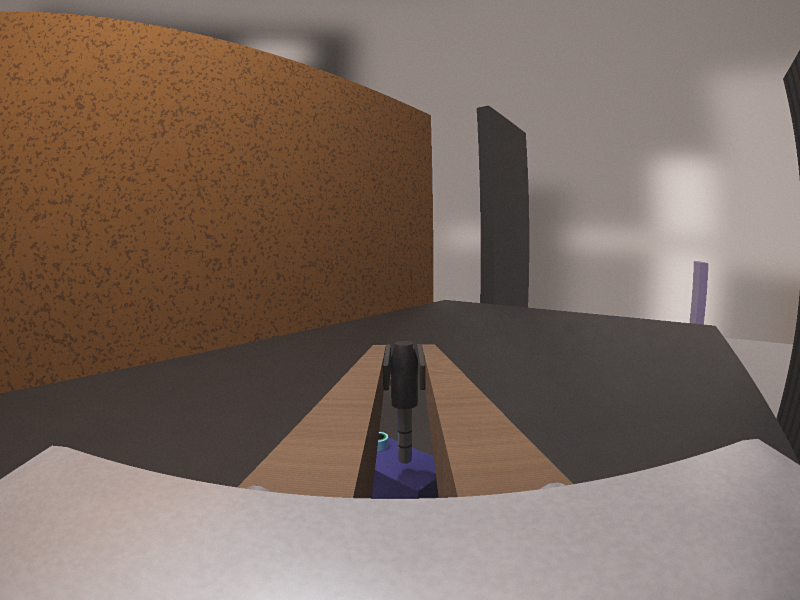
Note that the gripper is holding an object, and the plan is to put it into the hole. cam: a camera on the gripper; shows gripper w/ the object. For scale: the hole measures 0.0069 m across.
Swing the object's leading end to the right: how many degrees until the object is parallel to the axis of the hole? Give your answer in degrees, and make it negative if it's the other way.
0

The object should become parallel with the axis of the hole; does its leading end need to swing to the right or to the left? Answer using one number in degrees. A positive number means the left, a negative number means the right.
0

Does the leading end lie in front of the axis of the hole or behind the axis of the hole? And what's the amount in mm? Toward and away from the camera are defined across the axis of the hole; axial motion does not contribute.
in front, 25 mm

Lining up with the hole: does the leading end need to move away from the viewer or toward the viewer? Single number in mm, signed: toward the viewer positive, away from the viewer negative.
-25

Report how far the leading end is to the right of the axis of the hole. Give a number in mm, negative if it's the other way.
13

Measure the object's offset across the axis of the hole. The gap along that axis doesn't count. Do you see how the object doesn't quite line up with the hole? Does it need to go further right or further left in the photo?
It needs to go further left.

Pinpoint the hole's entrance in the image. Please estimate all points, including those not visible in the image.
(378,436)

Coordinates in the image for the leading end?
(405,461)

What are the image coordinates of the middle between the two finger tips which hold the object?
(404,355)

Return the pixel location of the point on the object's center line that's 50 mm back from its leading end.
(404,360)

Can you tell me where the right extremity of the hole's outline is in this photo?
(384,436)

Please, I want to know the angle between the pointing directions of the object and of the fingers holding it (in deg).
90 degrees

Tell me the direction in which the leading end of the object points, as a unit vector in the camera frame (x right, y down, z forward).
[0.01, 0.99, 0.14]

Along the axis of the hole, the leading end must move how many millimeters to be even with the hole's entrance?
0 mm

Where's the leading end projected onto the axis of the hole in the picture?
(378,436)
